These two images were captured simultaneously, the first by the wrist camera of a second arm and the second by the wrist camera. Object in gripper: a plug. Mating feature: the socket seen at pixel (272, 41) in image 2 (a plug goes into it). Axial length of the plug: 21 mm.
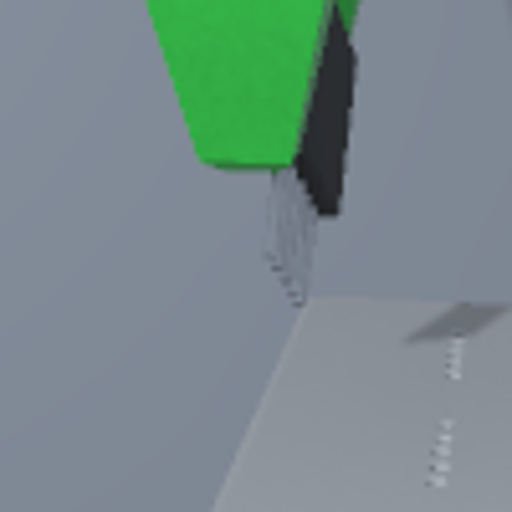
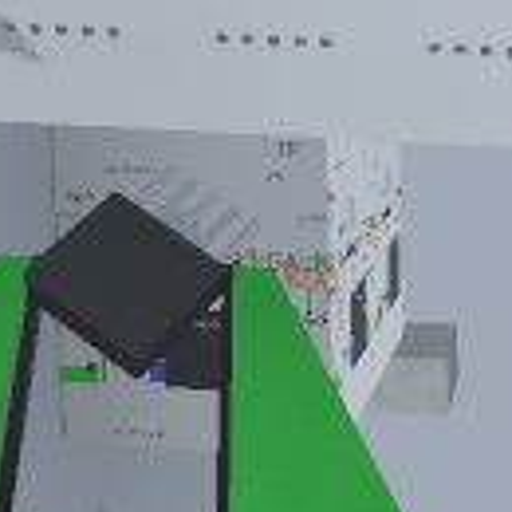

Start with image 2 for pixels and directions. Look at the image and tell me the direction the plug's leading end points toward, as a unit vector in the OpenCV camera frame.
[0.60, -0.53, 0.60]
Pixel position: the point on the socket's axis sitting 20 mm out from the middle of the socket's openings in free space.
[273, 195]
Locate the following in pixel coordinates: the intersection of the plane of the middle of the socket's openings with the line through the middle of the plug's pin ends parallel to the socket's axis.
[219, 120]
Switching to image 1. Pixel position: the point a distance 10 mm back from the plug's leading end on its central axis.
[301, 147]
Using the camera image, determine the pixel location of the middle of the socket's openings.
[440, 452]
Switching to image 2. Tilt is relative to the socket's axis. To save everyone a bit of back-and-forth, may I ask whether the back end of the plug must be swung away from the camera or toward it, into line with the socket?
Away
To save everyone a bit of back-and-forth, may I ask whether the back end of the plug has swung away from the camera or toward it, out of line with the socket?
Toward
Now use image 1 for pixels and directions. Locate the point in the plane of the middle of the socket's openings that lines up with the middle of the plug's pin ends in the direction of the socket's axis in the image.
[285, 419]
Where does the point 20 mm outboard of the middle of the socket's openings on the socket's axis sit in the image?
[451, 166]
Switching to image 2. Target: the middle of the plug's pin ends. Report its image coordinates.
[216, 195]
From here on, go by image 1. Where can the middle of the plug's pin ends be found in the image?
[285, 281]
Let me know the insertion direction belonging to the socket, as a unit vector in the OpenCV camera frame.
[-0.05, 0.94, 0.33]
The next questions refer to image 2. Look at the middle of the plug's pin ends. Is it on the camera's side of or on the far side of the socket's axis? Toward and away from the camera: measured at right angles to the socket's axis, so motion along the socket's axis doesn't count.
Far side
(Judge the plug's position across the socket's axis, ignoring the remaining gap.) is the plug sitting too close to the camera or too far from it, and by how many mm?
too far from the camera, 11.2 mm
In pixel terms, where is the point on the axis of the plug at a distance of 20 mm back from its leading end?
[82, 322]
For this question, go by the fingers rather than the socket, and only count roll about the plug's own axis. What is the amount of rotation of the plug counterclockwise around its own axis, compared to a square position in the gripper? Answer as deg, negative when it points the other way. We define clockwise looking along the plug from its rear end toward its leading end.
-6.4
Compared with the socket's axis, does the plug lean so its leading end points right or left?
Right
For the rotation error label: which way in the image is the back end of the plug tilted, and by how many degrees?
Left, 34.8°
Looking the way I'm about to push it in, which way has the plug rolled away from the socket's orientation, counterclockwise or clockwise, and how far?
Clockwise, 5.6°.
